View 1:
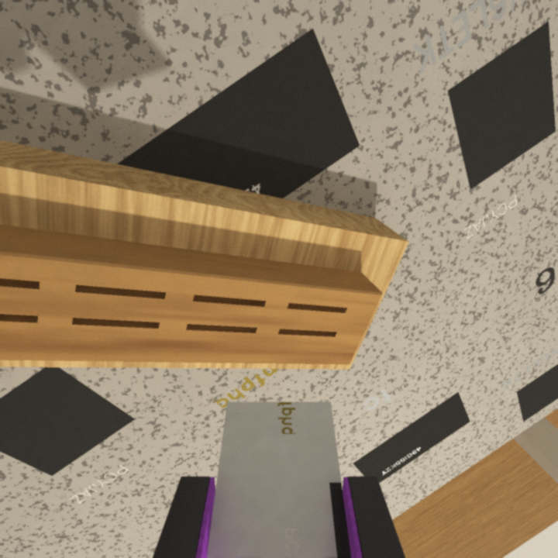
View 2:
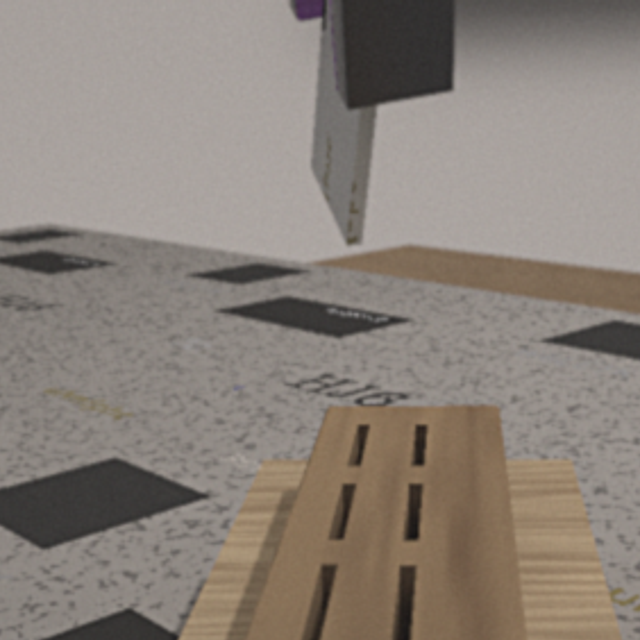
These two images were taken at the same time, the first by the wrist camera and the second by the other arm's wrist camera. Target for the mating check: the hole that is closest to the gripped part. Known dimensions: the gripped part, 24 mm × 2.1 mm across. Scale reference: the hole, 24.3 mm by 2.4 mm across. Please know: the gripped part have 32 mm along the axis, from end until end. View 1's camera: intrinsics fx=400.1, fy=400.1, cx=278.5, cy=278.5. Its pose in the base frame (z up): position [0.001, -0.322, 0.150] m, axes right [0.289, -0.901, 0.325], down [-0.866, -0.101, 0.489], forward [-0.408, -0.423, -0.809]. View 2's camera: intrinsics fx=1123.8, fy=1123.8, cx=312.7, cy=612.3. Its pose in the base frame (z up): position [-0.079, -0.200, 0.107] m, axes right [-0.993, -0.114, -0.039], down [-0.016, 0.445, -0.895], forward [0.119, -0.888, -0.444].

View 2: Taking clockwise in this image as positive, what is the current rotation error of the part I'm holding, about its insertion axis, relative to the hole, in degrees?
-18°
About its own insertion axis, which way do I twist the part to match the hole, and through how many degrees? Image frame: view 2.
Clockwise, through 18 degrees.
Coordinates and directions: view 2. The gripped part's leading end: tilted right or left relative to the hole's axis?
left
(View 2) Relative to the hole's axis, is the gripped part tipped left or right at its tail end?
right
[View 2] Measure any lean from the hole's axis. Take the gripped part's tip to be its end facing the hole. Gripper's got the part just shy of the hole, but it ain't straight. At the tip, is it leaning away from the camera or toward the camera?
Away
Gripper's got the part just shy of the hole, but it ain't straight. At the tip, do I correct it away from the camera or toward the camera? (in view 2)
Toward
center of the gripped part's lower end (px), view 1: (279, 404)
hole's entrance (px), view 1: (230, 301)
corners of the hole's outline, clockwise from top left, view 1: (194, 294), (266, 300), (264, 306), (192, 301)
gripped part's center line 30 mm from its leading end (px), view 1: (279, 547)
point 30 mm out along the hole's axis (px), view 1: (256, 362)
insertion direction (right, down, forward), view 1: [-0.33, -0.49, 0.81]
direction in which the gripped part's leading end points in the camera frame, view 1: [0.00, -0.56, 0.83]
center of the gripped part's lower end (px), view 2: (334, 205)
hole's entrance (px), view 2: (343, 510)
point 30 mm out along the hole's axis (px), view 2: (337, 315)
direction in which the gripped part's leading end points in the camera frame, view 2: [-0.08, 0.71, 0.70]
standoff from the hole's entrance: 45 mm
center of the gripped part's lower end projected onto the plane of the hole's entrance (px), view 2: (343, 507)
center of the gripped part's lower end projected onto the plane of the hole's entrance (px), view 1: (234, 301)
